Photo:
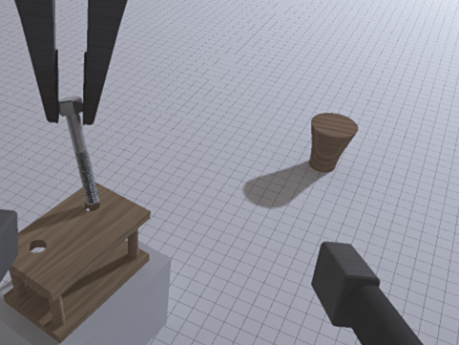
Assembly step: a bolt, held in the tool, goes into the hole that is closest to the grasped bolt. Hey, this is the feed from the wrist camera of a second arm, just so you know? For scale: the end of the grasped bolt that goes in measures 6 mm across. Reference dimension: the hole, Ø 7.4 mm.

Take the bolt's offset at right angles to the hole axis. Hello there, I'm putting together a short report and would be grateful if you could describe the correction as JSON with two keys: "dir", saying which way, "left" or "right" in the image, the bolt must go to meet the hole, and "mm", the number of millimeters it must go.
{"dir": "left", "mm": 0.7}

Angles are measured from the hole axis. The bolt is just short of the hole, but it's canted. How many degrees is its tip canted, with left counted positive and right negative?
-8°

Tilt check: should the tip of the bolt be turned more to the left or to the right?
left

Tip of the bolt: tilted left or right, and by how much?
Right by 8°

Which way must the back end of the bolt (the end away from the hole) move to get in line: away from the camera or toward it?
Toward it

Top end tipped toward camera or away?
away
